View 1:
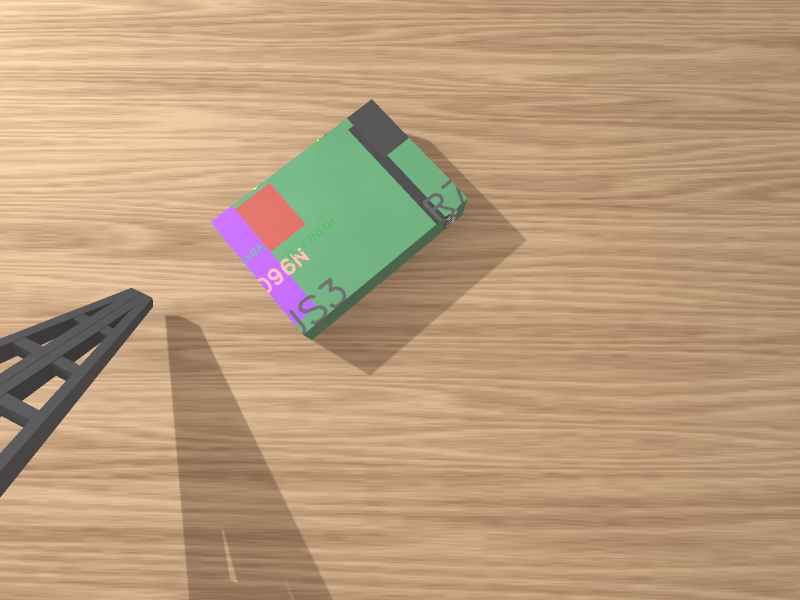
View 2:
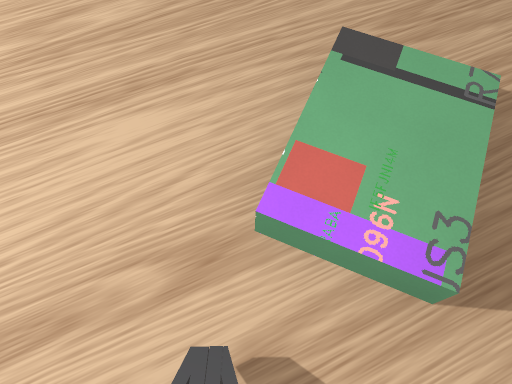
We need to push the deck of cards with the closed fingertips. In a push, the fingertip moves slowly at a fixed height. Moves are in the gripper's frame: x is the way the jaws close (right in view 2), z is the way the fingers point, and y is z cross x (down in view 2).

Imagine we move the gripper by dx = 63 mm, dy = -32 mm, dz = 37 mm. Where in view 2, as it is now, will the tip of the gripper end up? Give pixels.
(411, 186)

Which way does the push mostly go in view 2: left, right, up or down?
right

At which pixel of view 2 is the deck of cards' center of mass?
(382, 150)

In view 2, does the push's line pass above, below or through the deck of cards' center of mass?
Below it

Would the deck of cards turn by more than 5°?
Yes.
